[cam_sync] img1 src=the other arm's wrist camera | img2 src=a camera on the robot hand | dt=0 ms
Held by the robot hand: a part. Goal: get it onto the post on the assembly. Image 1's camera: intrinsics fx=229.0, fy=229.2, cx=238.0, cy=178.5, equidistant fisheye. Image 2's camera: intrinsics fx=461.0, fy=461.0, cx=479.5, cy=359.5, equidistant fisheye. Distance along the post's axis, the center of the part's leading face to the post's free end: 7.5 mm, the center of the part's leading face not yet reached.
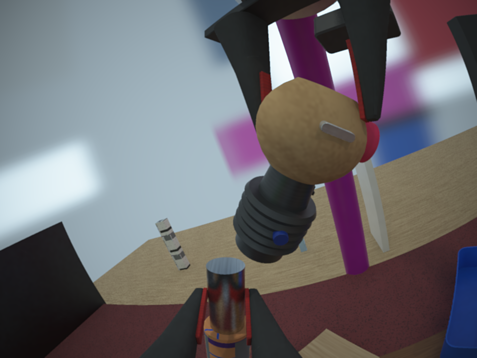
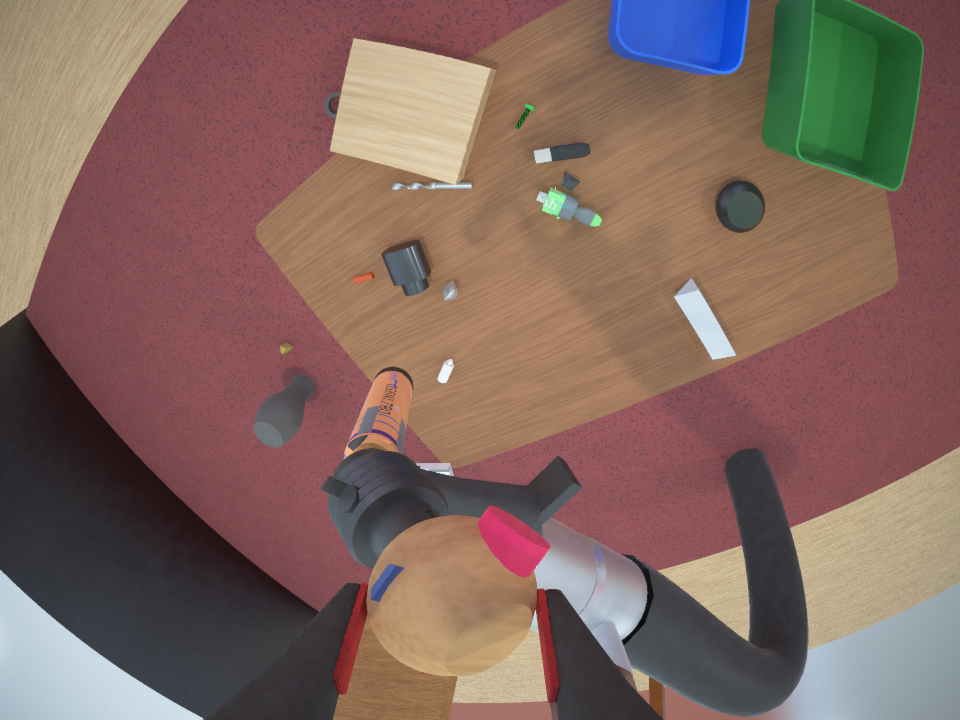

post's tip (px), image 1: [225, 265]
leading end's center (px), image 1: [259, 244]
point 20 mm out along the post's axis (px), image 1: [224, 223]
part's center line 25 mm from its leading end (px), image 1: [280, 202]
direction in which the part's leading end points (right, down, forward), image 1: [-0.29, 0.84, 0.45]
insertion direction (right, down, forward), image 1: [0.00, 1.00, 0.09]
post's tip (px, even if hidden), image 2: [358, 508]
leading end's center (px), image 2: [365, 480]
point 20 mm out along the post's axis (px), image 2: [349, 543]
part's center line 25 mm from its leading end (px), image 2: [396, 523]
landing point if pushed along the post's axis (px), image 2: [369, 469]
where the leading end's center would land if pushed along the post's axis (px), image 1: [259, 258]
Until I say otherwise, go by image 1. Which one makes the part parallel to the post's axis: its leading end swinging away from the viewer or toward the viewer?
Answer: toward
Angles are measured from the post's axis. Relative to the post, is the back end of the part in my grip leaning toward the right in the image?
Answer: Yes
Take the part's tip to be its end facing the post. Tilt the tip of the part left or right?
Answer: Right
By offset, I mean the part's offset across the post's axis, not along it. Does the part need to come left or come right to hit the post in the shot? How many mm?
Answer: Left, 15.8 mm
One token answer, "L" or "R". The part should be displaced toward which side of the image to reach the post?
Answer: L
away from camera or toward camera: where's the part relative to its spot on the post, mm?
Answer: away from camera, 7.3 mm
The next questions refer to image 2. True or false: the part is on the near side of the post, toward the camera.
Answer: True
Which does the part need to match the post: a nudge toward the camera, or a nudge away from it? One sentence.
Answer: It needs a nudge away from the camera.
